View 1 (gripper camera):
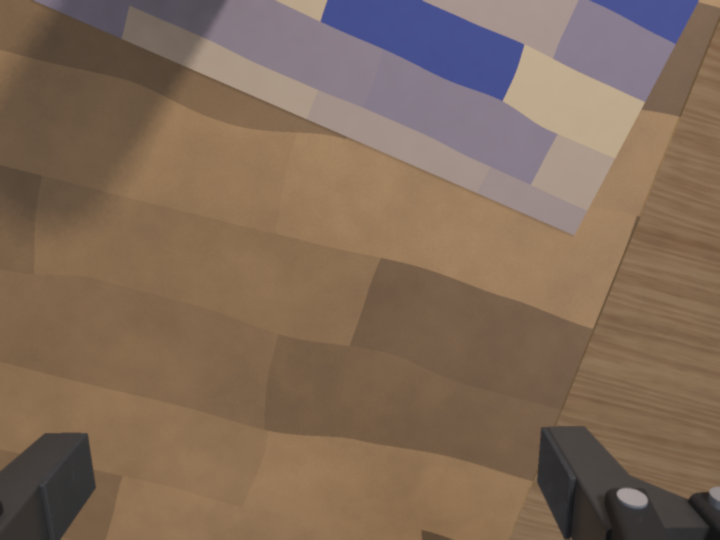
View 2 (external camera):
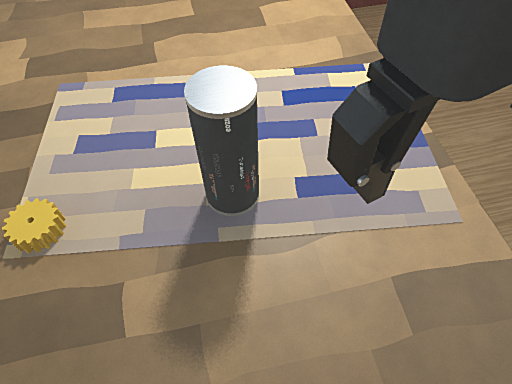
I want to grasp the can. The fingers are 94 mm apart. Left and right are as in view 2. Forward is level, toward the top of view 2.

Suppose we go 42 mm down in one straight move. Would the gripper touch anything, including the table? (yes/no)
no
